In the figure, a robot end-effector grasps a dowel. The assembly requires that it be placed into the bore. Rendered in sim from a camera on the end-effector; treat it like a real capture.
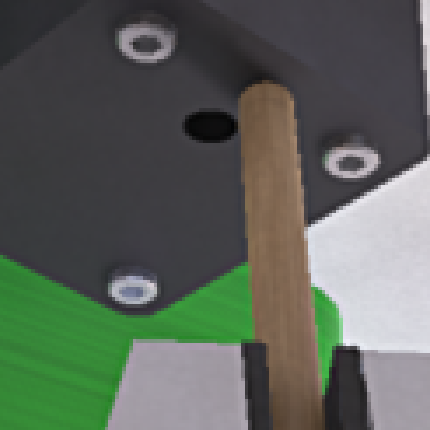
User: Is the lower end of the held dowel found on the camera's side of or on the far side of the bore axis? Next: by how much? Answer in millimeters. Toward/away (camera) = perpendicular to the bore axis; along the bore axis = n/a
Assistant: 4.0 mm to the camera's side
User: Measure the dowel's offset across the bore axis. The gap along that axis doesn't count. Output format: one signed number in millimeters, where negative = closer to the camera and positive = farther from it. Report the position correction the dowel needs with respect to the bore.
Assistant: 4.0
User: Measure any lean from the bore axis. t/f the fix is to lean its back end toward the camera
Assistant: false
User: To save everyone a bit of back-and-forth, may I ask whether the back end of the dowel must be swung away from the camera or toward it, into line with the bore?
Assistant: Away
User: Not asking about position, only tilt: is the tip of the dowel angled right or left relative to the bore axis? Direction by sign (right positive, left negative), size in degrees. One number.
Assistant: -3
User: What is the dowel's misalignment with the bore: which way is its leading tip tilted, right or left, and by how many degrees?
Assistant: Left, 3 degrees
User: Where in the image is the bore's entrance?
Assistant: [210, 126]
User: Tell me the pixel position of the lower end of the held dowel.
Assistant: [265, 103]
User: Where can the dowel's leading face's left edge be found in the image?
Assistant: [238, 104]
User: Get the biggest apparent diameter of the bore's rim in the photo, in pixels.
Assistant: 56
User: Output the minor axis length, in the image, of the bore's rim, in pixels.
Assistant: 34
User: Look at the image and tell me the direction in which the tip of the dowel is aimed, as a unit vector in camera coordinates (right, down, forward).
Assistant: [0.03, -0.63, 0.77]
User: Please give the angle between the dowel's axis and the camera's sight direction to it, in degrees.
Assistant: 40
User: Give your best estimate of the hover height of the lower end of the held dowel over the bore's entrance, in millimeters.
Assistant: 0.6
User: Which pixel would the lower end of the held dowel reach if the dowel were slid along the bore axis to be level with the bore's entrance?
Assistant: [265, 97]
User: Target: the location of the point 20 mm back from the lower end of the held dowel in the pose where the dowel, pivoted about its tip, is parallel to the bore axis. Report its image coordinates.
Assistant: [266, 318]
